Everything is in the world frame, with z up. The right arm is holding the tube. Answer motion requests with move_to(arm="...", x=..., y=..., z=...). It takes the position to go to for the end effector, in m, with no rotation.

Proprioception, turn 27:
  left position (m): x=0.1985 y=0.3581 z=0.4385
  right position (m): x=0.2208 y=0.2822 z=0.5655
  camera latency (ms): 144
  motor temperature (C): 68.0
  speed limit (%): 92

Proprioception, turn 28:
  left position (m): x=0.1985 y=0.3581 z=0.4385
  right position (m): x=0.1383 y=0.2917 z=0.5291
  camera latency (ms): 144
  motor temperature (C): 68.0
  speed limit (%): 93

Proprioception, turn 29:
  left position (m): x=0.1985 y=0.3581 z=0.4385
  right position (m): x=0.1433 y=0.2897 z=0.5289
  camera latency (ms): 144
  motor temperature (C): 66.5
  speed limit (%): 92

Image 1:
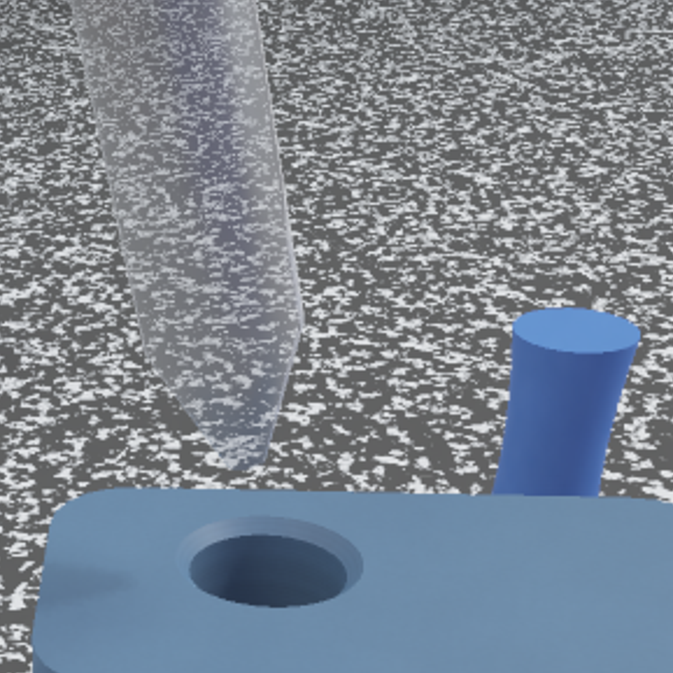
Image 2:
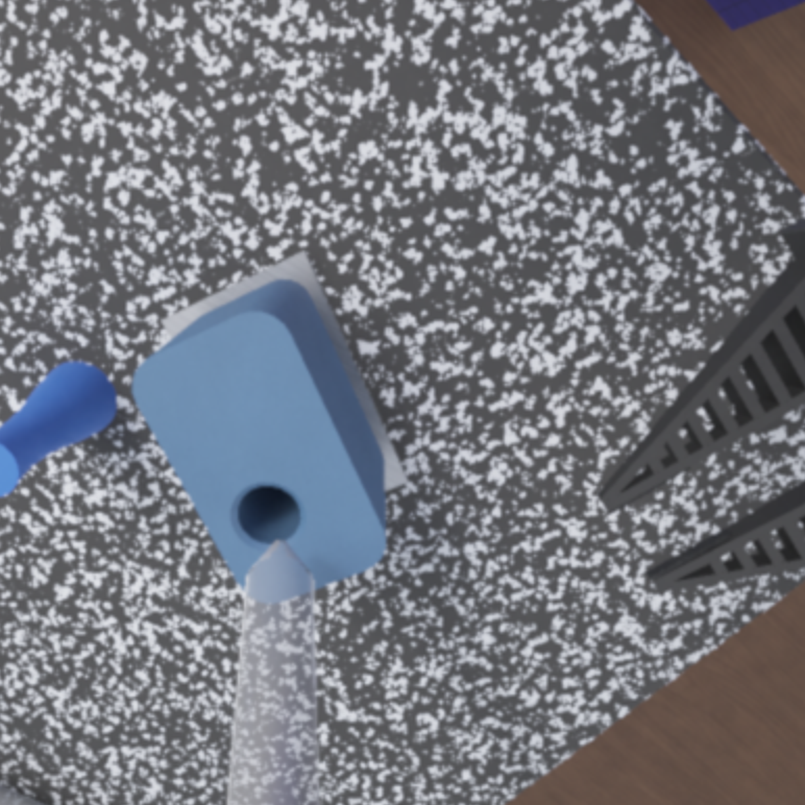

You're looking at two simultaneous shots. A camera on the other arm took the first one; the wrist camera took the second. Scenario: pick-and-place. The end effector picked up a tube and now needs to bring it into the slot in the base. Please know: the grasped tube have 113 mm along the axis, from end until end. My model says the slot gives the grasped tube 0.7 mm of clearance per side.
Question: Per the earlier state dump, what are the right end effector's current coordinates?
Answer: x=0.1433 y=0.2897 z=0.5289

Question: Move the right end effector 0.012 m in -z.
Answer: move_to(arm="right", x=0.1433, y=0.2897, z=0.5169)

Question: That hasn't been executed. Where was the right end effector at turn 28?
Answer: x=0.1383 y=0.2917 z=0.5291
